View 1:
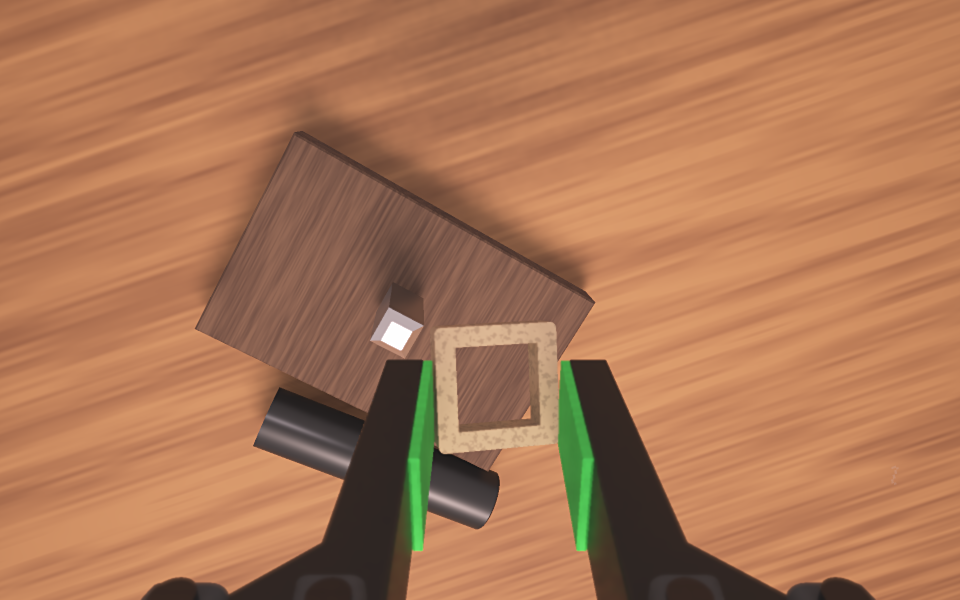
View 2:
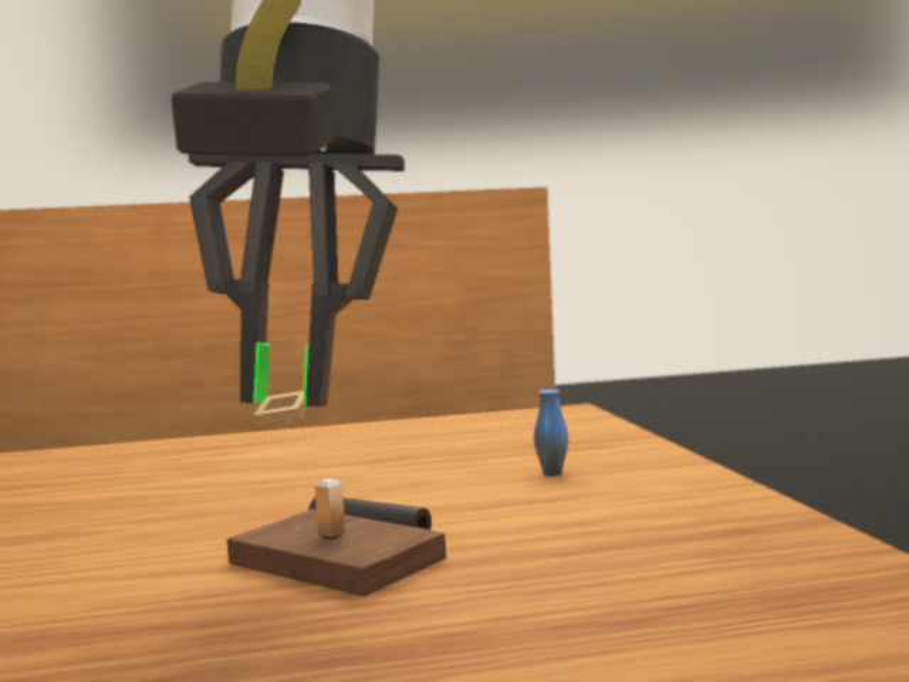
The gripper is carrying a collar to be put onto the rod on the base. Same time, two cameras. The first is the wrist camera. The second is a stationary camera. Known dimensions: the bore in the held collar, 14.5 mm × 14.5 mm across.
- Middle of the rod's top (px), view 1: (396, 336)
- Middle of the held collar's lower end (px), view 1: (490, 381)
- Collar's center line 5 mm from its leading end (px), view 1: (496, 386)
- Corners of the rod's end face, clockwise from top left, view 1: (392, 321), (411, 331), (401, 350), (381, 340)
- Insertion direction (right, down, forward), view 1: [-0.08, -0.27, 0.96]
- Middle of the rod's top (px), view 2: (328, 480)
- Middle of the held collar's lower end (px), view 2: (285, 414)
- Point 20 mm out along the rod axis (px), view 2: (325, 438)
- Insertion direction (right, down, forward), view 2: [0.05, 0.99, 0.11]
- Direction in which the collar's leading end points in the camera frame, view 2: [0.20, 0.92, 0.32]
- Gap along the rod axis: 32.1 mm
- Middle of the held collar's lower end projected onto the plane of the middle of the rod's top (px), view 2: (289, 481)
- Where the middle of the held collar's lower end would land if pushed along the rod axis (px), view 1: (476, 327)
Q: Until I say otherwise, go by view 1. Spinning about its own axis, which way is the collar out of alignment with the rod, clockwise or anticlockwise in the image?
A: It's out anticlockwise.
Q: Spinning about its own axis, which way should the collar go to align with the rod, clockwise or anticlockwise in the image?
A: It should go clockwise.
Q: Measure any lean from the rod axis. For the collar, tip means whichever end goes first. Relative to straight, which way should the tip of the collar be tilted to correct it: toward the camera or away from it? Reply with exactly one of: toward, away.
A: toward
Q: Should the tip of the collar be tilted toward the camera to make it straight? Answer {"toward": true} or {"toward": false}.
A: {"toward": true}
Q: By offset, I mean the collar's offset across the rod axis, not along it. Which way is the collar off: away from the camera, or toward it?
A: toward
